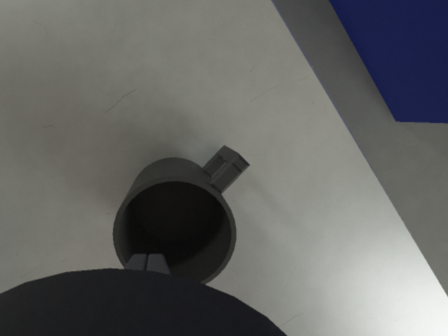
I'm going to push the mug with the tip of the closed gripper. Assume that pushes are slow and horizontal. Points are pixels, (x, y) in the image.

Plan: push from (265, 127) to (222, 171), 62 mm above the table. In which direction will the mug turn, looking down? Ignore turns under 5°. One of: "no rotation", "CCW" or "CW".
no rotation
